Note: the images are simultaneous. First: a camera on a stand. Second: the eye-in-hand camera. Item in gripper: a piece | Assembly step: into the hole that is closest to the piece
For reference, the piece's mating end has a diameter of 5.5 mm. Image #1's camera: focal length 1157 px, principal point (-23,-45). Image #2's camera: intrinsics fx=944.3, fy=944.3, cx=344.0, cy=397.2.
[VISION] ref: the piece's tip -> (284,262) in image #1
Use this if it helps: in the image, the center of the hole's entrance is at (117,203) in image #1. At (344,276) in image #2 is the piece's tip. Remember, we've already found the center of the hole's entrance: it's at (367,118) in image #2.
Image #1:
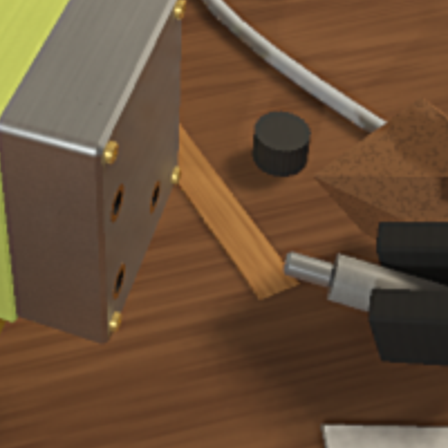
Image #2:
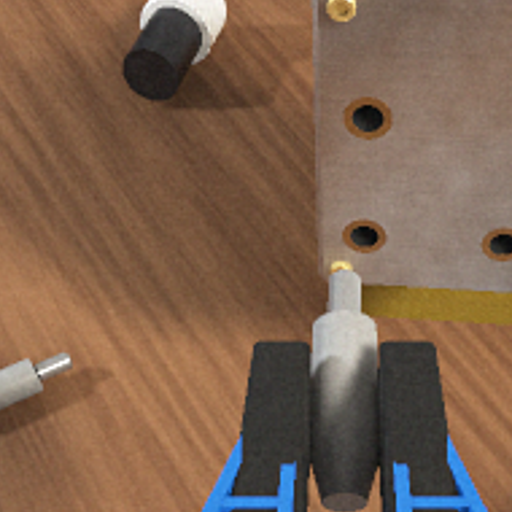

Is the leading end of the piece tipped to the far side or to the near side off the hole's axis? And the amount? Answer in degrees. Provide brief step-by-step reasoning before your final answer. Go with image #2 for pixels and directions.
Leading end at (344,276)
30 mm back along its center line: (344,430)
If it were straight, that would be at (328,416)
The difference has a component of 13.8 px to the far side
At about 3.9 px/mm, that's 13.8 / 3.9 = 3.5 mm
Its rear end leans asin(3.5 / 30) = 7° that way, so its leading end points to the near side
So: 7 degrees to the near side
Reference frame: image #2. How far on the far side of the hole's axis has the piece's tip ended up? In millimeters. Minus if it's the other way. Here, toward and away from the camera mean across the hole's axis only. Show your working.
Image #2: leading end at (344,276), hole at (367,118)
Image #1: leading end at (284,262), hole at (117,203)
Let g be the gap along the axis, d the offset away from image #2's camera, and s the offset to the right in image #2
s ≈ -1.0 mm
In image #2 it looks 26.1 mm out along the axis: 0.58 g + 0.82 d = 26.1
In image #1 it looks 40.5 mm out along the axis: 0.97 g + 0.16 d + 0.15 s = 40.5
Solving: g = 41.5 mm, d = 2.5 mm
So: 2.5
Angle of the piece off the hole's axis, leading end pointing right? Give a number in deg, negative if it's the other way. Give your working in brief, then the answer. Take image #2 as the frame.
Leading end at (344,276)
30 mm back along its center line: (344,430)
If it were straight, that would be at (328,416)
The difference has a component of 17.6 px right
At about 6.55 px/mm, that's 17.6 / 6.55 = 2.7 mm
Its rear end leans asin(2.7 / 30) = 5° that way, so its leading end points left
So: -5
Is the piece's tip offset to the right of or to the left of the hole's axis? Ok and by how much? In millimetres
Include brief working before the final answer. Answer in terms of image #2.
Leading end at (344,276), hole at (367,118)
Gap along the axis ≈ 41.3 mm
Pushed straight in, it lands at (361,129)
Its miss has a component of 5.3 px left
Scale that way ≈ 5.09 px/mm
Offset = 5.3 / 5.09 = 1.0 mm
So: 1.0 mm left
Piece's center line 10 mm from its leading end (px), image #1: (328,275)
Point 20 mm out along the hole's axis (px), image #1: (197,225)
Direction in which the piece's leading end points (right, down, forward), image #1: [-0.94, -0.24, 0.25]
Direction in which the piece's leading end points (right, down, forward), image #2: [0.00, -0.86, 0.52]
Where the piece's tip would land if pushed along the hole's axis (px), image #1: (116,213)
